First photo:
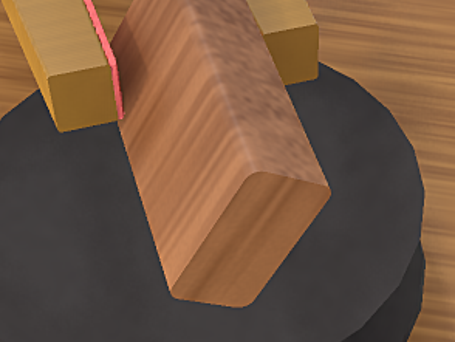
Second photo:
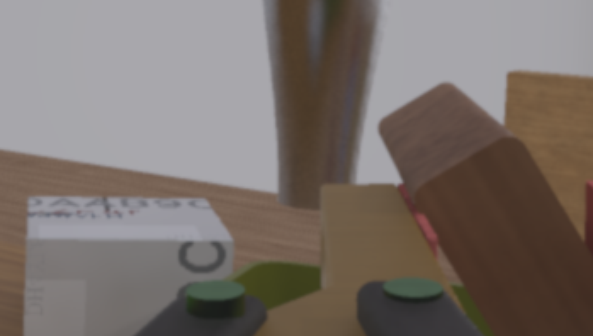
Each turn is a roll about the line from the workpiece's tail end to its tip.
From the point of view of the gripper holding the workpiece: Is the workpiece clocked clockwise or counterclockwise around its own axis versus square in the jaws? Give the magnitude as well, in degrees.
31° counterclockwise
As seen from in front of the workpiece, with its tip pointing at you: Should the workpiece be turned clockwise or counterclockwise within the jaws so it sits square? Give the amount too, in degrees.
31° counterclockwise
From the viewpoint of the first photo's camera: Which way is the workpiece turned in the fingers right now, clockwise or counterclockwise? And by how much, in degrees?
31° clockwise
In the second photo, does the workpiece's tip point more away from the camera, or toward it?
away
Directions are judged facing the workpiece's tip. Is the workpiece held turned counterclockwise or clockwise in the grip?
clockwise
